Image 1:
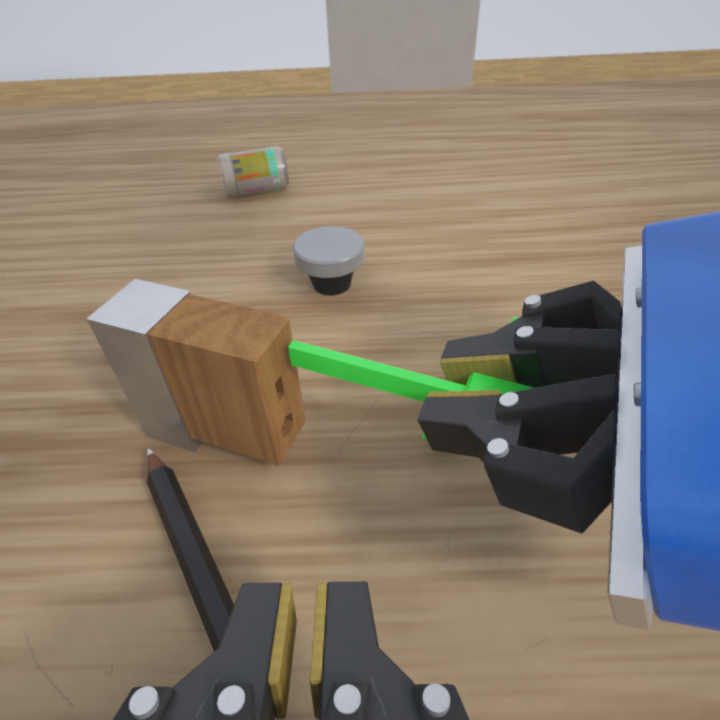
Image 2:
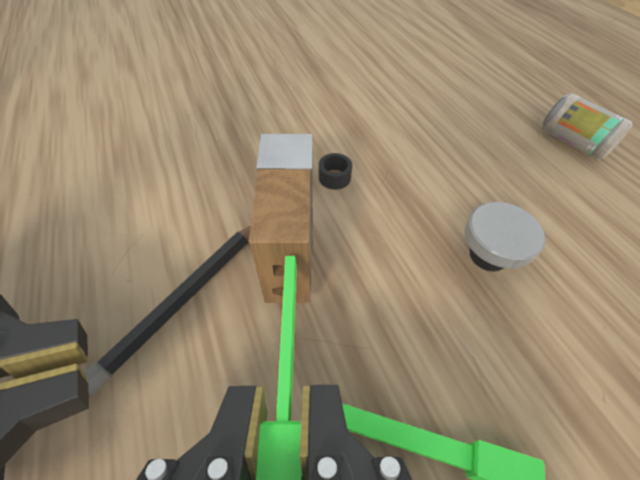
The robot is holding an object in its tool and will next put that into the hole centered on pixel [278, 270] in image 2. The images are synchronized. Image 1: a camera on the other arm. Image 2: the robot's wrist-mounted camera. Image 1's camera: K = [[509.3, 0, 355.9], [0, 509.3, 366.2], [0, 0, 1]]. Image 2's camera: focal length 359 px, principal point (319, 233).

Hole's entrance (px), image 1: (280, 389)
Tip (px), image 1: (291, 352)
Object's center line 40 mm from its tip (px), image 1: (408, 384)
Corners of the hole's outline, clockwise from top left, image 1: (281, 375), (284, 394), (278, 403), (274, 384)
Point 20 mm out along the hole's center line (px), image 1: (334, 404)
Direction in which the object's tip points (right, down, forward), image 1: [-0.93, -0.25, 0.26]
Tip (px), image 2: (291, 260)
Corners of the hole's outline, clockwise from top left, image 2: (271, 264), (282, 264), (284, 276), (274, 276)
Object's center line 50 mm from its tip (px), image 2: (284, 398)
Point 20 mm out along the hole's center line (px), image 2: (274, 314)
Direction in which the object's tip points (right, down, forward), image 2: [-0.01, -0.82, 0.57]
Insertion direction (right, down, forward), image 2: [-0.01, -0.80, 0.60]
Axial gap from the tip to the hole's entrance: 2.6 mm
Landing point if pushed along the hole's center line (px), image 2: (291, 255)
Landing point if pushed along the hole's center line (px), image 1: (283, 350)
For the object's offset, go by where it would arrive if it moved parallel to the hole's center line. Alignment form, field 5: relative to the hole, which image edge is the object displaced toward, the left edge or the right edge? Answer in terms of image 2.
Right edge
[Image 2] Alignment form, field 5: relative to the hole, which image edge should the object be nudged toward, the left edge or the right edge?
Left edge
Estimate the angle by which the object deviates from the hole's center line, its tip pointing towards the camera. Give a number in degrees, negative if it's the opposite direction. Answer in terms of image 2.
2
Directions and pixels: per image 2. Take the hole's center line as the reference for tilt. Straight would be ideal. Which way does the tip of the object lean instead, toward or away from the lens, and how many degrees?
Toward the lens, 2°
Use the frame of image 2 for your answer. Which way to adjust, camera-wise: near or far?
Far.
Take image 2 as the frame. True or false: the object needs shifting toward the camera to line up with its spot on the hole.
False
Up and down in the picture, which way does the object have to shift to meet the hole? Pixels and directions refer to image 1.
Down
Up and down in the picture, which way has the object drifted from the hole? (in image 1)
Up
